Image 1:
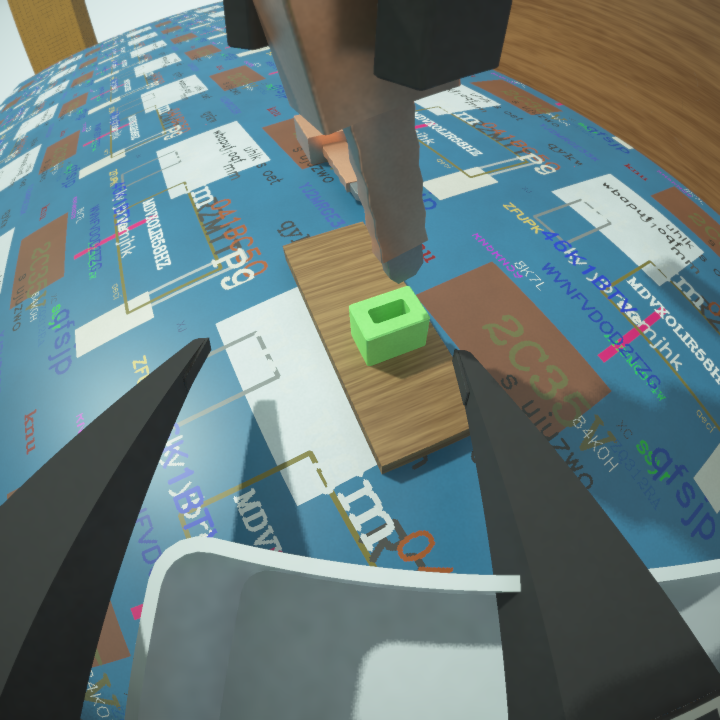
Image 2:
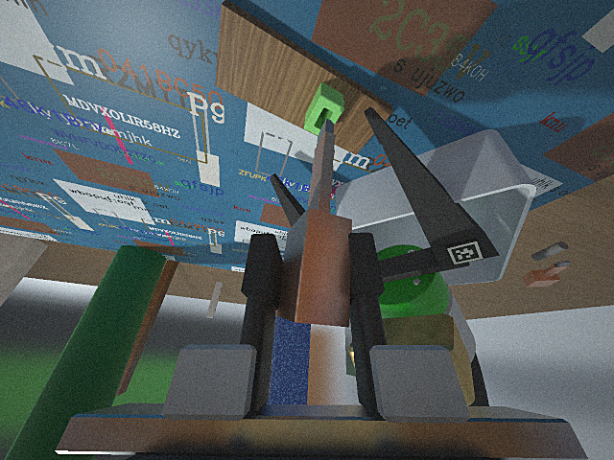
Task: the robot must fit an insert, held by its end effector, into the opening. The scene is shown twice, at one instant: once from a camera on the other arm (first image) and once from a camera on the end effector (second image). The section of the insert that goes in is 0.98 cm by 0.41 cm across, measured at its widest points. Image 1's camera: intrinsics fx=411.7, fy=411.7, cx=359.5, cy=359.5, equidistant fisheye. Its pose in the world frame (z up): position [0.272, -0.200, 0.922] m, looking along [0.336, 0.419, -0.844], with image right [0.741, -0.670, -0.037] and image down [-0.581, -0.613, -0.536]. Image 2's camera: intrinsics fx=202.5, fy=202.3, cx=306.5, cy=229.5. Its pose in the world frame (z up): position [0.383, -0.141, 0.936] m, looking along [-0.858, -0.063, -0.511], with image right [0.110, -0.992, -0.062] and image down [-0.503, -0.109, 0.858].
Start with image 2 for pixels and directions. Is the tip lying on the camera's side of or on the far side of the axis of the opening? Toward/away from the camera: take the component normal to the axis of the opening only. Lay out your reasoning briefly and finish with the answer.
Image 2: tip at (326, 123), opening at (323, 119)
Image 1: tip at (405, 276), opening at (389, 311)
Let g be the gap along the axis, d the offset away from image 2's camera, and s the offset to the right in image 2
s ≈ 1.6 mm
In image 2 it looks 1.7 mm out along the axis: 0.51 g + 0.86 d - 0.01 s = 1.7
In image 1 it looks 9.1 mm out along the axis: 0.63 g - 0.63 d - 0.45 s = 9.1
Solving: g = 11.0 mm, d = -4.6 mm
=> Camera's side
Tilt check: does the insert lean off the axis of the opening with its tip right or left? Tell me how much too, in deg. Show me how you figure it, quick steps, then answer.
Tip at (326, 123)
50 mm back along its center line: (316, 221)
If it were straight, that would be at (324, 209)
The difference has a component of 7.3 px left
At about 2.79 px/mm, that's 7.3 / 2.79 = 2.6 mm
Its tail end leans asin(2.6 / 50) = 3° that way, so its tip points right
=> Right, 3 deg
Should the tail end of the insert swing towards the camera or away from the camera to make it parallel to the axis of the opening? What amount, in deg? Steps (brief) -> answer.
Tip at (326, 123)
50 mm back along its center line: (316, 221)
If it were straight, that would be at (324, 209)
The difference has a component of 13.1 px away from the camera
At about 1.59 px/mm, that's 13.1 / 1.59 = 8.2 mm
Its tail end leans asin(8.2 / 50) = 9° that way, so its tip points towards the camera
=> Towards, 9 deg
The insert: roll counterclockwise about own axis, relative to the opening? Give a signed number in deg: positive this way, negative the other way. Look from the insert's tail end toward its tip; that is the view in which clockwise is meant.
5
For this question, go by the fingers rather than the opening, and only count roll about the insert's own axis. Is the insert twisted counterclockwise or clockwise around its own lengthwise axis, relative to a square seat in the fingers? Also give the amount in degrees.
Clockwise, 22 deg
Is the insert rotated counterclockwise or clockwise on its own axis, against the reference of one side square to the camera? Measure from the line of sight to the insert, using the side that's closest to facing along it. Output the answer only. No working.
Clockwise
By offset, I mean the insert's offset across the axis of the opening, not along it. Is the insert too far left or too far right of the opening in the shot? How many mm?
Right, 1.6 mm
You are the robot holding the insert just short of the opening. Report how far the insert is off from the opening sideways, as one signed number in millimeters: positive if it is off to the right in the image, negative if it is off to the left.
+1.6 mm
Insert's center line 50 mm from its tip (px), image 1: (375, 102)
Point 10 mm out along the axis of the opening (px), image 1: (389, 286)
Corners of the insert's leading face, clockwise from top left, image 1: (393, 278), (411, 269), (416, 274), (398, 284)
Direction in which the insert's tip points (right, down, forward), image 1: [0.18, 0.44, 0.88]
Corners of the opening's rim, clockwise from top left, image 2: (324, 107), (333, 112), (322, 130), (313, 126)
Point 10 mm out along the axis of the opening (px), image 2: (322, 131)
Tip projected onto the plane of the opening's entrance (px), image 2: (326, 110)
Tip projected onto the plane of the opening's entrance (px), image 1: (403, 303)
